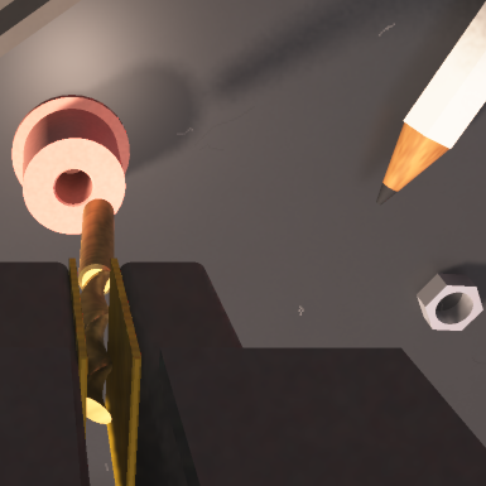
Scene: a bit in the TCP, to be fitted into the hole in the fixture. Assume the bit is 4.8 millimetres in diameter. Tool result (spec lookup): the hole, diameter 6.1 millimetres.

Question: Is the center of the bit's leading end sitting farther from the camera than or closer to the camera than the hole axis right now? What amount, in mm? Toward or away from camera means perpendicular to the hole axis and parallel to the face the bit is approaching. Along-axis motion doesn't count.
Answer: 0.6 mm farther
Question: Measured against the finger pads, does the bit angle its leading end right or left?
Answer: Right
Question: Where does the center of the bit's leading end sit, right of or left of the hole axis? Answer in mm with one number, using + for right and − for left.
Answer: 3.4
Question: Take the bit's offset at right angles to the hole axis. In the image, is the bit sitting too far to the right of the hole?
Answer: Yes
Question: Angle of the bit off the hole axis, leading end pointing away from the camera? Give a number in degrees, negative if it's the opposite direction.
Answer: 3.0
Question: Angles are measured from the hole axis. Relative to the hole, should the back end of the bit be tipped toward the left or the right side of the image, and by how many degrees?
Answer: Toward the right side, 3.8 degrees
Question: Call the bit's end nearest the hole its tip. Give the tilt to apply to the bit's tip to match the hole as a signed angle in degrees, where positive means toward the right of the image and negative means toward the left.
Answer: -3.8°
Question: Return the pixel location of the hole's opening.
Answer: (73, 187)
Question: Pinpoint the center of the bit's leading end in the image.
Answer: (98, 212)
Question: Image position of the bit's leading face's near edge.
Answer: (97, 200)
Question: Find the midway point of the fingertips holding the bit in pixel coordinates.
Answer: (90, 338)
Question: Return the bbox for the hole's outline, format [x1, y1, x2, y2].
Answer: [55, 169, 92, 204]
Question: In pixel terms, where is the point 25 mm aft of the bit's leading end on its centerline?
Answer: (96, 282)
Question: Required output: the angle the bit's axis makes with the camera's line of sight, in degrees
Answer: 21.5
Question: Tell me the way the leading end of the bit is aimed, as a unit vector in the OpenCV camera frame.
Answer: [0.07, -0.48, 0.87]
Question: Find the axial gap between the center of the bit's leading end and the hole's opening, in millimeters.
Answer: 9.5
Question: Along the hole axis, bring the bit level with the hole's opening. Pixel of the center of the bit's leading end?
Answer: (95, 188)
